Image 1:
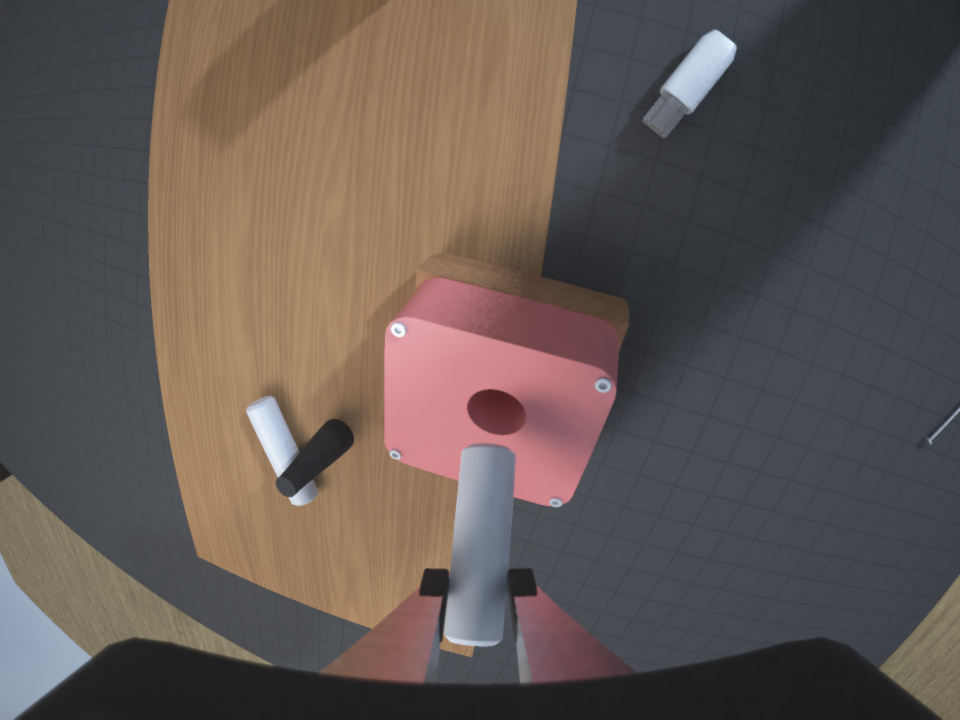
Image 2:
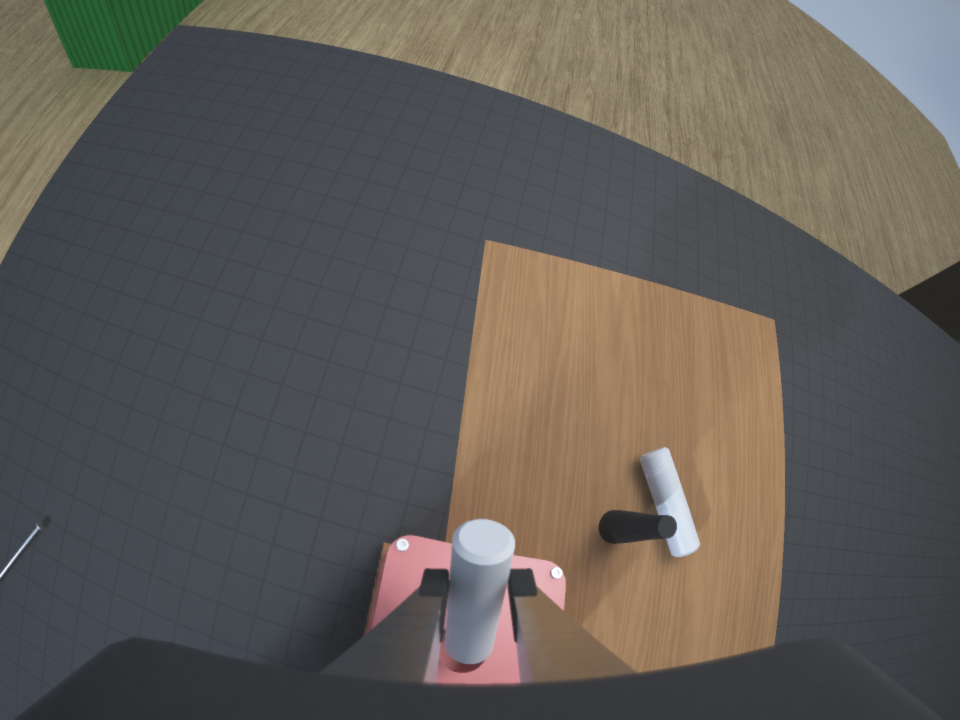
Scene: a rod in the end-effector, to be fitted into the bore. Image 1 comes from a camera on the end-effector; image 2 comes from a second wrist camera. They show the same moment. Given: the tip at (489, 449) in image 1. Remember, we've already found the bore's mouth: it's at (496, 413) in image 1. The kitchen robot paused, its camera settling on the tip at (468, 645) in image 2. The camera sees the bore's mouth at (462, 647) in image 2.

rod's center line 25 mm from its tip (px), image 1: (483, 523)
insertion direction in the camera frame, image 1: [0.27, -0.56, 0.79]
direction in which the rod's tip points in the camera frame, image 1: [0.08, -0.90, 0.43]
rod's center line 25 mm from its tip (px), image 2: (473, 611)
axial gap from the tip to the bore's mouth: 17.3 mm
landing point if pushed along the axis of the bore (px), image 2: (458, 646)
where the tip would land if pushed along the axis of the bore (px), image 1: (501, 415)
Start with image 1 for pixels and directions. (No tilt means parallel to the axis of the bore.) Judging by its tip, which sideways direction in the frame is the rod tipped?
Left
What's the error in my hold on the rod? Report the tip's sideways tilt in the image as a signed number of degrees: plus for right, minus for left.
-15°
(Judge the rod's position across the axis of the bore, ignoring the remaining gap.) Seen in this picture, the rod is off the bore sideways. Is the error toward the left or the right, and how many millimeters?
Toward the right, 1.9 mm
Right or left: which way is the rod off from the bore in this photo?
It's off to the right.
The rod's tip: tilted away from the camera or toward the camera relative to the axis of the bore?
toward
